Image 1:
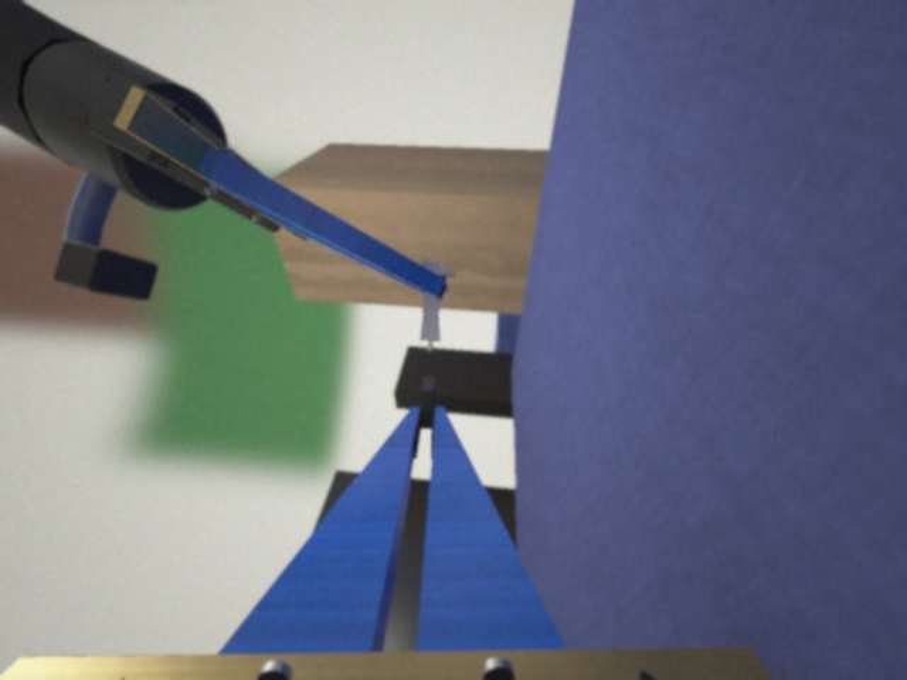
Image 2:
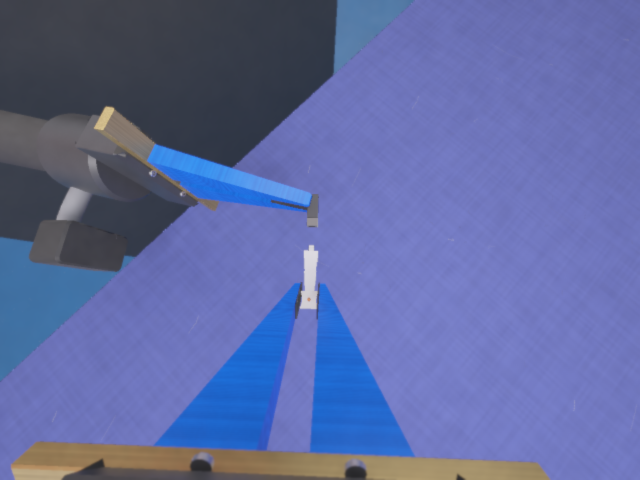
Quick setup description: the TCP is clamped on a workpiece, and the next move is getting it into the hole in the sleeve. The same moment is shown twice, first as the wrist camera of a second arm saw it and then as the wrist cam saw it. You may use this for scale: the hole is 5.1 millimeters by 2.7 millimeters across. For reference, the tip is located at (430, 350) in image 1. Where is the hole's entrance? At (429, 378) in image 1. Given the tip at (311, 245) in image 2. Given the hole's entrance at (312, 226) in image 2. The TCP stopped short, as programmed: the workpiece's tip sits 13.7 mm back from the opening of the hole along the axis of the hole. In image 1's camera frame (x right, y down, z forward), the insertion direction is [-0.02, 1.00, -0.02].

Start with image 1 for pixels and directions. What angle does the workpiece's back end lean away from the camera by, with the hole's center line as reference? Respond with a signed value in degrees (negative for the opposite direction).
0
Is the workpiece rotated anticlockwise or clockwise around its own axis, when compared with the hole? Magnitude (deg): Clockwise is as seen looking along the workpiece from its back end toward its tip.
Unclear from this view: somewhere between 10 degrees clockwise and 27 degrees anticlockwise. I'd look again from closer, or from another side.
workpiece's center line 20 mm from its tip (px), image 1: (431, 309)
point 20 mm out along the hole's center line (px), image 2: (311, 254)
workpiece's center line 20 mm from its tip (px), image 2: (310, 274)
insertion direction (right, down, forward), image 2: [0.03, -0.97, 0.23]
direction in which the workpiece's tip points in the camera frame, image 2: [0.03, -0.97, 0.23]
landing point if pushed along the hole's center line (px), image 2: (312, 226)
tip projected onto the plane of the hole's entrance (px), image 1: (429, 378)
